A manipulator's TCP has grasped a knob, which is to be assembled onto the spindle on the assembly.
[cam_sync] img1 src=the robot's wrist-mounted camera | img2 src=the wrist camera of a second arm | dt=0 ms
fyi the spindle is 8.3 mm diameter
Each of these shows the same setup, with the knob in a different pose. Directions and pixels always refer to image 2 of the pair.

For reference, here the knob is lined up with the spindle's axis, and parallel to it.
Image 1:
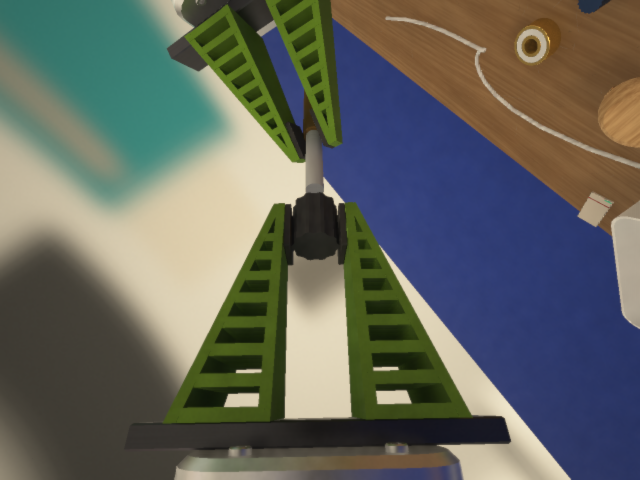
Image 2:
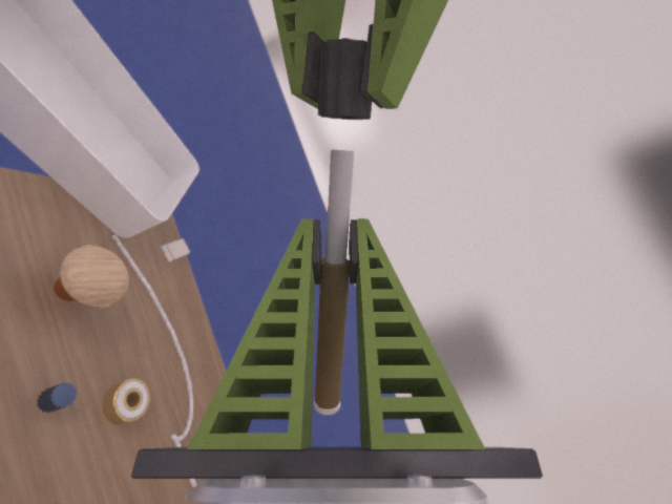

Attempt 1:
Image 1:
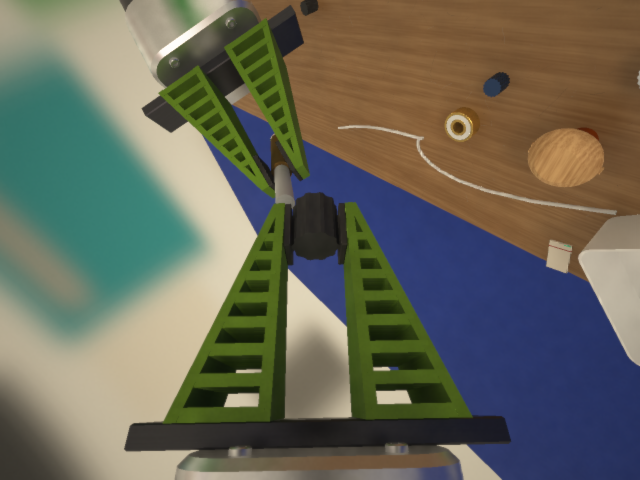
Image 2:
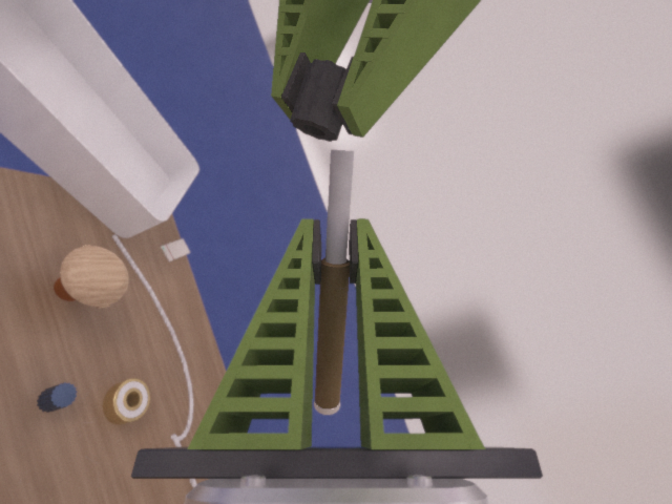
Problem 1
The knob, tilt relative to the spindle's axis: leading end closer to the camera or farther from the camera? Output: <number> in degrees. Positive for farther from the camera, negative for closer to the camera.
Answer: -15
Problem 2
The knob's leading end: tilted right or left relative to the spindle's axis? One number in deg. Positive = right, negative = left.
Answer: -16
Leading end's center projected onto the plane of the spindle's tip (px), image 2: (313, 148)

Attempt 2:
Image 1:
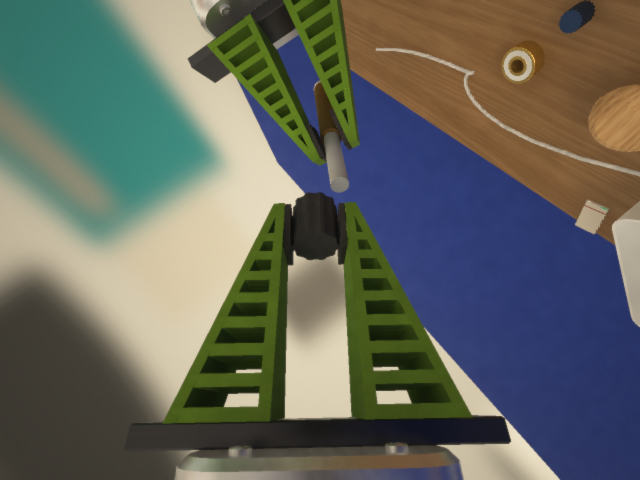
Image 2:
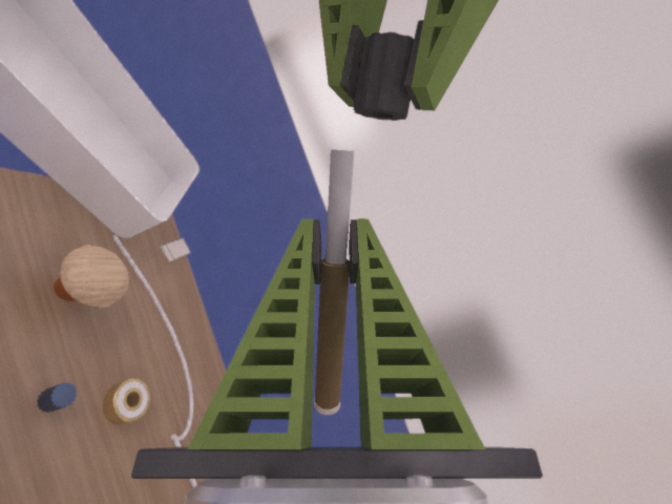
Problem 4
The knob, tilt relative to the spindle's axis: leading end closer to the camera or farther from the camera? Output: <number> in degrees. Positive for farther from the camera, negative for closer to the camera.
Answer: -4
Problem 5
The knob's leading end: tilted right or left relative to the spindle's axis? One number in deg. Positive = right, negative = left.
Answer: -4
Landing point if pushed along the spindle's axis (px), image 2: (376, 152)

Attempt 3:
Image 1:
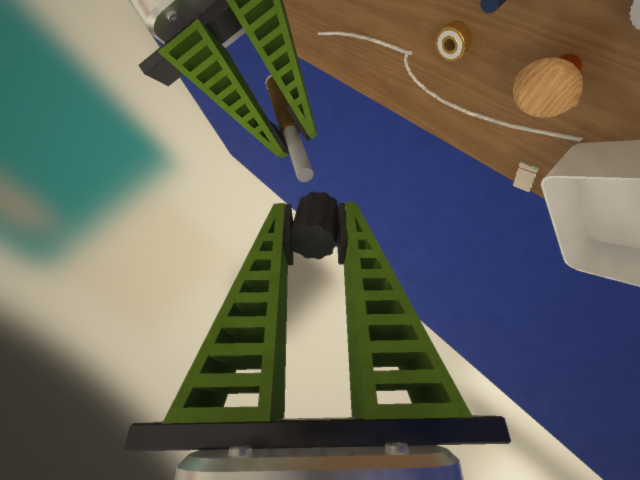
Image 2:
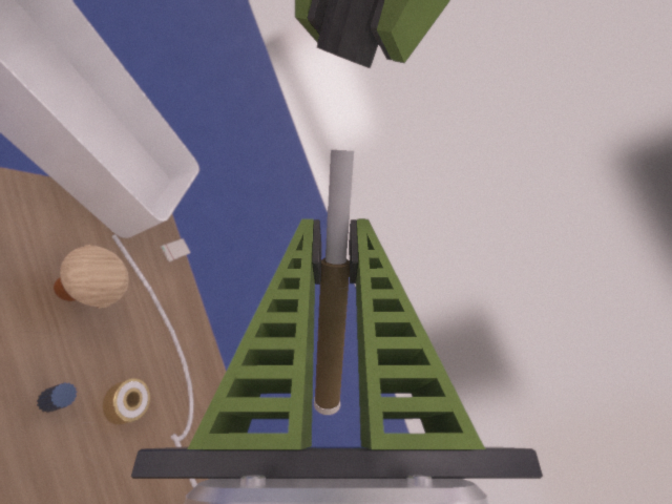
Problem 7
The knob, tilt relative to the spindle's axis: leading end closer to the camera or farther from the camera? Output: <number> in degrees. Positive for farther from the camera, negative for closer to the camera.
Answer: 14
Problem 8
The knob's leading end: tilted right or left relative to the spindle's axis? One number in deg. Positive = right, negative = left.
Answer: -15
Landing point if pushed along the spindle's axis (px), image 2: (338, 149)

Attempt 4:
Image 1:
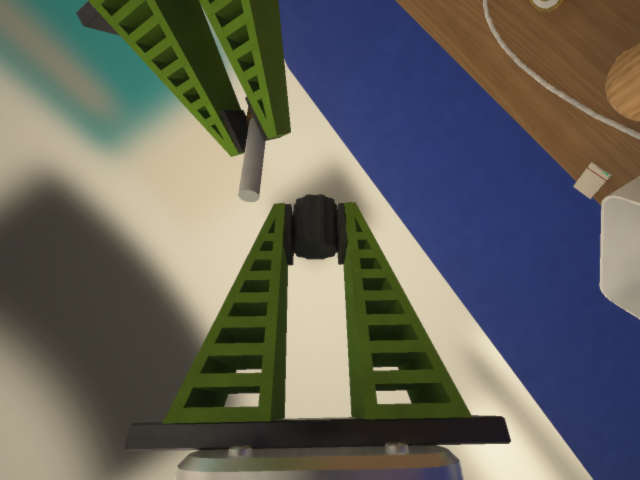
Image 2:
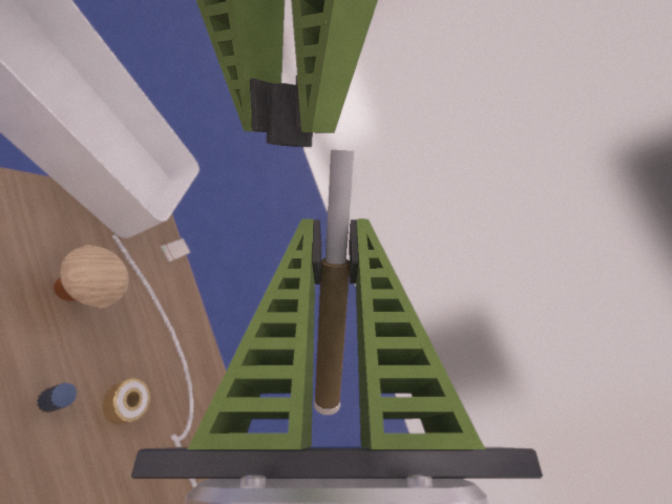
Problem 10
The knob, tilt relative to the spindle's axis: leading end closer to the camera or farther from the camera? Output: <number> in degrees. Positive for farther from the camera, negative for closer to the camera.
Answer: -3
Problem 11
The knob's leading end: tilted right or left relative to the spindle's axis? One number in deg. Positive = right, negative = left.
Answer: -1
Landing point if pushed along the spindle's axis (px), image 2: (289, 147)

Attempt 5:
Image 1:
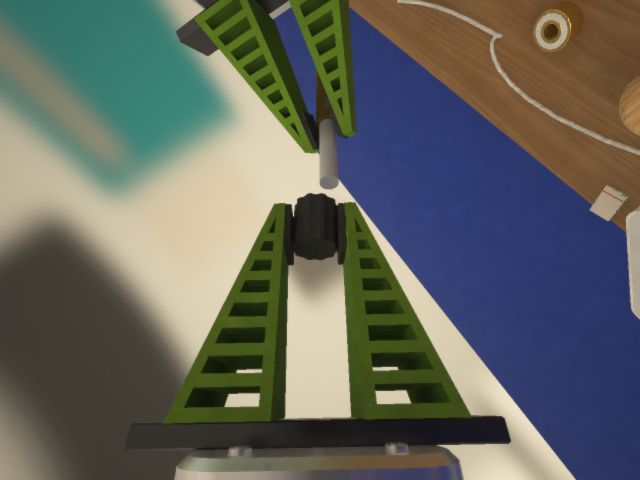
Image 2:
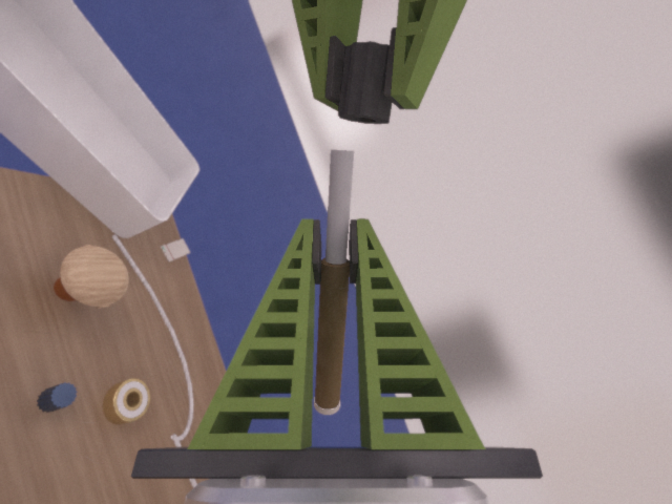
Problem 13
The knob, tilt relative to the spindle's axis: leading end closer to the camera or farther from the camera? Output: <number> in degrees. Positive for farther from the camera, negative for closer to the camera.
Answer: -3
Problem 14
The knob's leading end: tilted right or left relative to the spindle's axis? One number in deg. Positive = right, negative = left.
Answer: -4
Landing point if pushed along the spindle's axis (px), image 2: (361, 151)
